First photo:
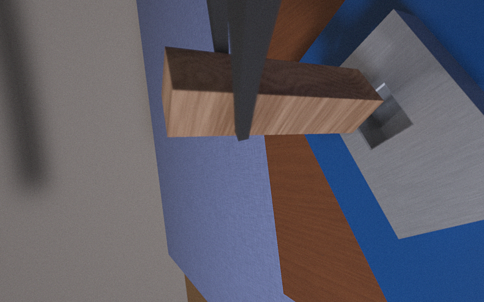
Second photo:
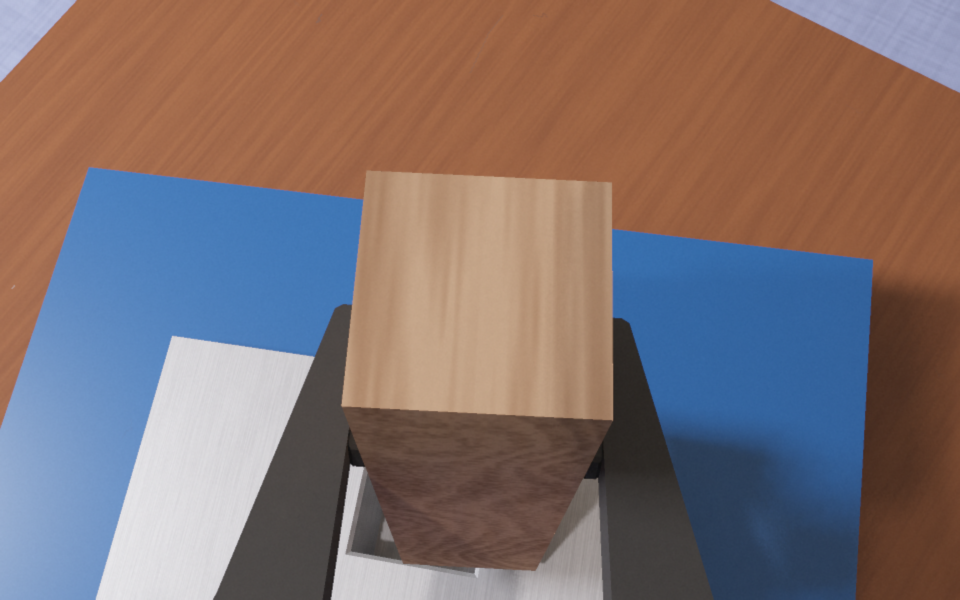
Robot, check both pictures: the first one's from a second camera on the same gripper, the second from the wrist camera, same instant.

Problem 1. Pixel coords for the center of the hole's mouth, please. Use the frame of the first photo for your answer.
[377, 118]
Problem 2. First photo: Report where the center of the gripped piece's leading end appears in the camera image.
[355, 101]
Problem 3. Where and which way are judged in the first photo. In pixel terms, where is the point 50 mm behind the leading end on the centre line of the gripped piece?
[282, 98]
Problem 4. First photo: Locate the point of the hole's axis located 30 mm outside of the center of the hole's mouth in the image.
[343, 120]
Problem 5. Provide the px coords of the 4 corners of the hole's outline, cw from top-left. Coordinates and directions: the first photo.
[349, 113], [383, 84], [411, 123], [370, 148]
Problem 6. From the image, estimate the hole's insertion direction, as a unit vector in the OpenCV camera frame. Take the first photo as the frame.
[0.86, -0.11, 0.50]
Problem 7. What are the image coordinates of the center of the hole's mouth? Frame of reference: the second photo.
[423, 498]
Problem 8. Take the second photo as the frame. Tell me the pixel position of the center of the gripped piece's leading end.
[472, 501]
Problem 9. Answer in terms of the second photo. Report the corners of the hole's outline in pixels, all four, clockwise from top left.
[376, 427], [496, 446], [474, 573], [349, 551]
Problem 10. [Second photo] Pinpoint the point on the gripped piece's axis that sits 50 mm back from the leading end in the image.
[475, 435]
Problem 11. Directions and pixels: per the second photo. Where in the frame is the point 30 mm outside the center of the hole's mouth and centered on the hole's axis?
[398, 473]
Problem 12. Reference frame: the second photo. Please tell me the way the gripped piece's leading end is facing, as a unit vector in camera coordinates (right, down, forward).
[-0.01, 0.39, 0.92]
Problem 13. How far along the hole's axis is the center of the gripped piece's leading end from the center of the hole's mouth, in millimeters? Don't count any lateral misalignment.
11.3 mm
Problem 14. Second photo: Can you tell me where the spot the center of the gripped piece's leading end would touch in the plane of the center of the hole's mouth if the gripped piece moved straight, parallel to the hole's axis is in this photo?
[478, 509]
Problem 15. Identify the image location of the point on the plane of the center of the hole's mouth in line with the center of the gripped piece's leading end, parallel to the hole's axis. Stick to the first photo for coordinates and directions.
[367, 101]
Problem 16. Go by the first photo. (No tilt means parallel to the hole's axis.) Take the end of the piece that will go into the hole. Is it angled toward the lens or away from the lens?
Toward the lens
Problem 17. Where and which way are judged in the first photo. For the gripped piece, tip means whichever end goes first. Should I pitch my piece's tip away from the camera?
Yes.
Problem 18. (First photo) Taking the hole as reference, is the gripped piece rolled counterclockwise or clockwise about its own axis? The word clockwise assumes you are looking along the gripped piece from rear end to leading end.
Counterclockwise
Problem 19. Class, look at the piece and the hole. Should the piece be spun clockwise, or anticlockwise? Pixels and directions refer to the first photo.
clockwise
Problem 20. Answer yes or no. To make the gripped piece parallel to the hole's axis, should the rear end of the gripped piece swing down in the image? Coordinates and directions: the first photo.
Yes
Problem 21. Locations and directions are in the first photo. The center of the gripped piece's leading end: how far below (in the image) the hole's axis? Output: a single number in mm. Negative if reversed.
-10.0
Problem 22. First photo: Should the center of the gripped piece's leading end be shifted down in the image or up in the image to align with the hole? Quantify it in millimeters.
Down, 10.0 mm
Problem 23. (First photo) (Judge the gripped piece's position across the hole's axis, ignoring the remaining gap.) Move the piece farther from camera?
No
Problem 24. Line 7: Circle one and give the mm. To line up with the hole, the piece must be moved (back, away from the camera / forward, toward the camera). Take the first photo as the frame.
Forward, toward the camera, 6.7 mm
